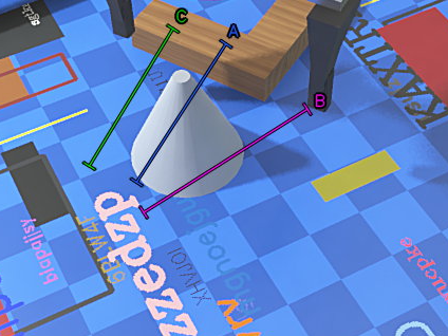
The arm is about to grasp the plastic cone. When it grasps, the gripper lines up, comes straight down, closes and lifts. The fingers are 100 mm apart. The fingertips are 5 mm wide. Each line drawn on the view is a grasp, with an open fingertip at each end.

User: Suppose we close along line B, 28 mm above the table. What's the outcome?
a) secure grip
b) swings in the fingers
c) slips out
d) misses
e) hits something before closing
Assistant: d
